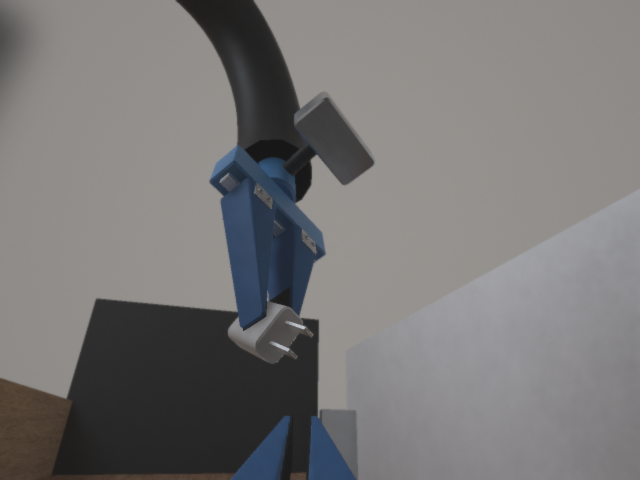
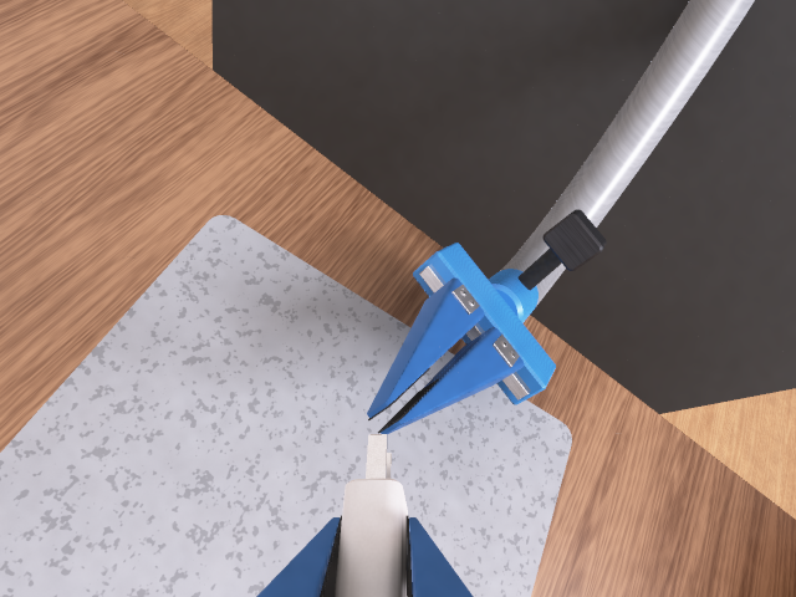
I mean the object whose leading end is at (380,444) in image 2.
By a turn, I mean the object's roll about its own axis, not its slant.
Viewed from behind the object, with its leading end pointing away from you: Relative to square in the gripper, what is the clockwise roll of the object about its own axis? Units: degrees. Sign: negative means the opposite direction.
-6

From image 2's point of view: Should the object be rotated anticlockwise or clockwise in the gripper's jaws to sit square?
Clockwise

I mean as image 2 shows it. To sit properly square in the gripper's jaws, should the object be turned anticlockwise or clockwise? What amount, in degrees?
6° clockwise
